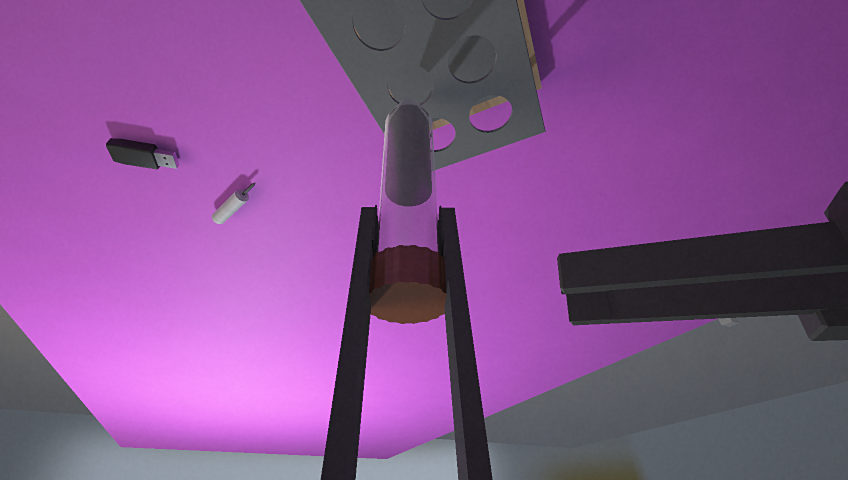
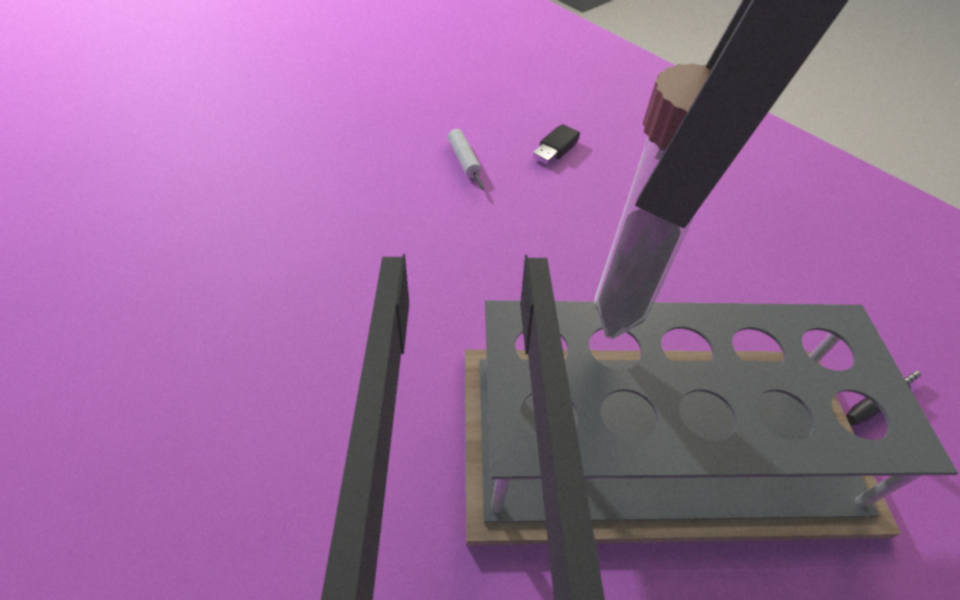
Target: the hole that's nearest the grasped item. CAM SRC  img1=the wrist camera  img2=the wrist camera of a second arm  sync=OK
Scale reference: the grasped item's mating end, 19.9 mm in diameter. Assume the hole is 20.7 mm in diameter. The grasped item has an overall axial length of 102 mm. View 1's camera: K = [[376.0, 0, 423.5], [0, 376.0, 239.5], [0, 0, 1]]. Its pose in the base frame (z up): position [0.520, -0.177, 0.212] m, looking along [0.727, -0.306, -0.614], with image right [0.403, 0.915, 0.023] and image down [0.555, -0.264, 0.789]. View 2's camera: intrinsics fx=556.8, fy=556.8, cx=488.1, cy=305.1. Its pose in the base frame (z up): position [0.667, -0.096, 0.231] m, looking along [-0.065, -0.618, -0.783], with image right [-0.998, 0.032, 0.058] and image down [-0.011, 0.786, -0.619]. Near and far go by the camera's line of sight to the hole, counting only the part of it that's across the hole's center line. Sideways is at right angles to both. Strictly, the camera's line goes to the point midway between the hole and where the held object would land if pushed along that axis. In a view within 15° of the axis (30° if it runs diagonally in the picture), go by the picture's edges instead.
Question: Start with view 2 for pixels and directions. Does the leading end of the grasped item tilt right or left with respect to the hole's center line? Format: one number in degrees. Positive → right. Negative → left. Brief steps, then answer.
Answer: Leading end at (610, 333)
50 mm back along its center line: (646, 241)
If it were straight, that would be at (646, 242)
The difference has a component of 0.2 px left
At about 3.25 px/mm, that's 0.2 / 3.25 = 0.1 mm
Its tail end leans asin(0.1 / 50) = 0° that way
Final answer: 0
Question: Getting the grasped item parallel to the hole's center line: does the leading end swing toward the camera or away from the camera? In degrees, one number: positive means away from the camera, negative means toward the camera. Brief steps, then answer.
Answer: If it were straight, the grasped item would be seen about 38° from end-on
It's seen about 39° from end-on
Its tail end leans 39 - 38 = 1° away from the camera, so its leading end points toward the camera
Final answer: 1
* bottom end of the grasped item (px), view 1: (409, 101)
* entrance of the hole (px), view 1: (410, 87)
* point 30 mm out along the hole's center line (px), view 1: (410, 127)
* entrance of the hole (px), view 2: (615, 347)
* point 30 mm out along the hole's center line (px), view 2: (635, 299)
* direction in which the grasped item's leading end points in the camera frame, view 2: [-0.06, 0.62, 0.78]
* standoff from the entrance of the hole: 5.9 mm
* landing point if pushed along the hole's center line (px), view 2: (607, 342)
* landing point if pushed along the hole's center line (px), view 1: (409, 94)
